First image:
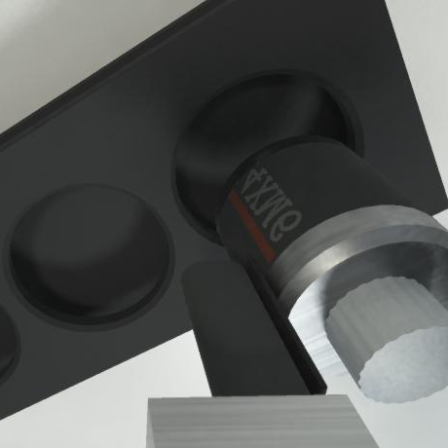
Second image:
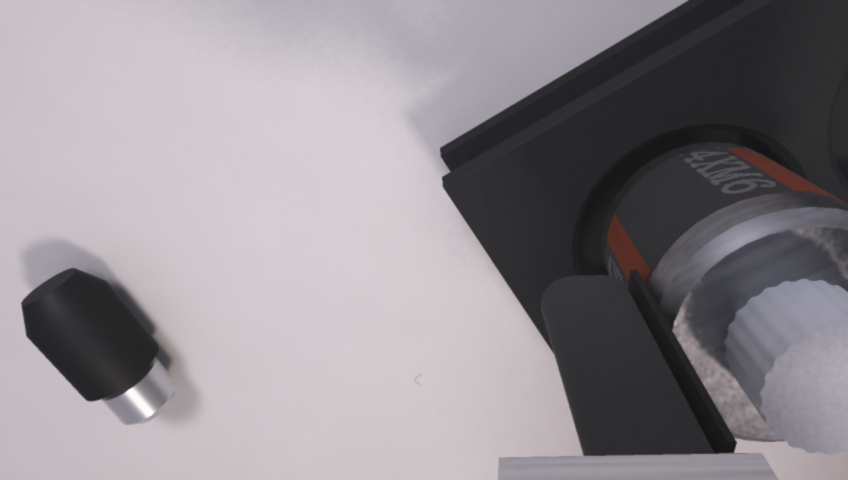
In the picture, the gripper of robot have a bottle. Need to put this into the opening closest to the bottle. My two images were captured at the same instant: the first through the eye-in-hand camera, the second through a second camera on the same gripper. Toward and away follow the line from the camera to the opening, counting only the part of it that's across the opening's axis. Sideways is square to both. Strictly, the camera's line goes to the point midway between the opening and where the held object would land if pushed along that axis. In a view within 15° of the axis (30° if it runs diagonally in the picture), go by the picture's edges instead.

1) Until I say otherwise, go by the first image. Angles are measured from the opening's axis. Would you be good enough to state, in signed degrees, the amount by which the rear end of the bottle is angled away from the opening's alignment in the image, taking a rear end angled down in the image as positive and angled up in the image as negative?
+6°

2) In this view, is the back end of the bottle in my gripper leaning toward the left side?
No

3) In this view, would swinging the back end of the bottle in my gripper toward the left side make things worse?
No

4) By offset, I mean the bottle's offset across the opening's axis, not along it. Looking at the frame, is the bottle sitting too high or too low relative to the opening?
Too low

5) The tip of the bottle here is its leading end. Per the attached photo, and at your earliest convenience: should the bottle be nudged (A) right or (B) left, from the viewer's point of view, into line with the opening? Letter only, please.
B

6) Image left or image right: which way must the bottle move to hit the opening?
Image left
